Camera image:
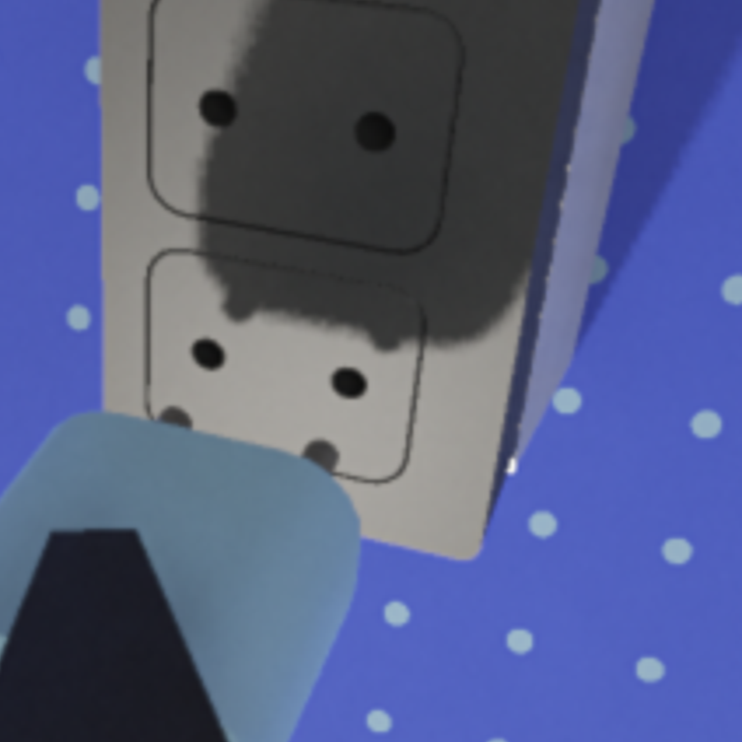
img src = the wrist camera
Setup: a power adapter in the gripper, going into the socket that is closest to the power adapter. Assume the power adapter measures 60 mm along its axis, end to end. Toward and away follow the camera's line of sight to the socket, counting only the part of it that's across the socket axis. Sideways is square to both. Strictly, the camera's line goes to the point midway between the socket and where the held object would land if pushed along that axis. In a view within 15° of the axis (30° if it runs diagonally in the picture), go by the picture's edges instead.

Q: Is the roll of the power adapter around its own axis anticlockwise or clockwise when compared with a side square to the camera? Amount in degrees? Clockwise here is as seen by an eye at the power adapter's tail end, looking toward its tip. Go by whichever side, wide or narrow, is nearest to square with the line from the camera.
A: anticlockwise, 22.3°
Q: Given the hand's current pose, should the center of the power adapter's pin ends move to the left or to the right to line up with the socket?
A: left
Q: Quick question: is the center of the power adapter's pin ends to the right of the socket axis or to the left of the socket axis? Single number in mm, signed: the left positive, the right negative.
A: -1
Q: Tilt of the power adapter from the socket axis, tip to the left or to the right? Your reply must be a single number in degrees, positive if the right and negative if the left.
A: 0.0
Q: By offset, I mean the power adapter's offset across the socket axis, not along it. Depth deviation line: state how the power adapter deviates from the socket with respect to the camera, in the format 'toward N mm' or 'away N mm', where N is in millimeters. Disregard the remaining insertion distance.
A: away 1 mm
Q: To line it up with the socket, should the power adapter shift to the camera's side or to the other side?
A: the camera's side
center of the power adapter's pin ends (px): (249, 435)
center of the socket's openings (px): (277, 368)
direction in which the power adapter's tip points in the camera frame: [0.40, -0.58, 0.71]
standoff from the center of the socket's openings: 13 mm
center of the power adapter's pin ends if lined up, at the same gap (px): (244, 422)
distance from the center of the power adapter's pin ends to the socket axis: 2 mm
